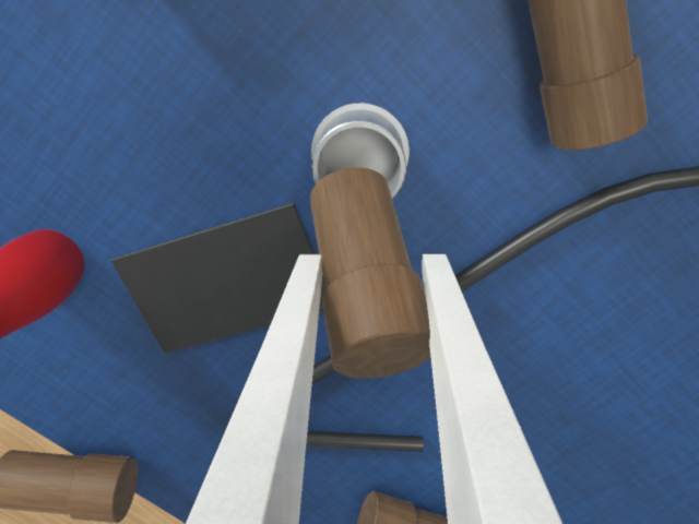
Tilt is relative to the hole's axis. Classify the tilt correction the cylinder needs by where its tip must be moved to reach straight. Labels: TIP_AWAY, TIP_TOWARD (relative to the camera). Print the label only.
TIP_AWAY
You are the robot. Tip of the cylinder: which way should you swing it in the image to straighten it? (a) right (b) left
a
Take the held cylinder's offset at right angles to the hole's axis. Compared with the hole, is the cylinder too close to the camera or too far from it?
Too far
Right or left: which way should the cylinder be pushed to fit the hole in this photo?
It should be pushed to the right.
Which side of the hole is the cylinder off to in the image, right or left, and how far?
Left, 2.3 mm
